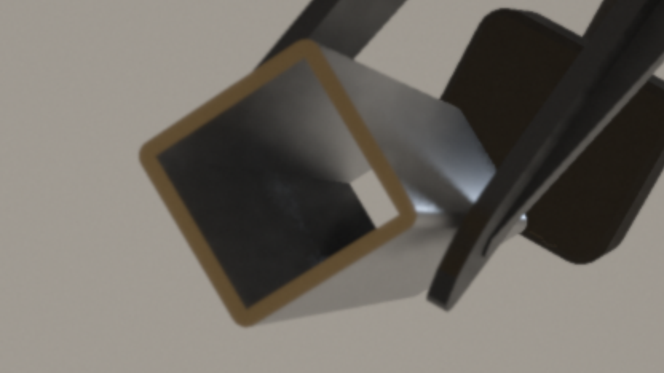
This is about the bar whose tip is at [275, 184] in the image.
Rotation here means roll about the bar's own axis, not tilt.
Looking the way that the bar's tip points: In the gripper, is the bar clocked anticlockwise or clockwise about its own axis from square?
anticlockwise
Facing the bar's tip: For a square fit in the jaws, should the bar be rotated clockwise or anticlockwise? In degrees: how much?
anticlockwise, 30°
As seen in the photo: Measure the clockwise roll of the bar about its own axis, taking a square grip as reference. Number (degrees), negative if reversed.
30
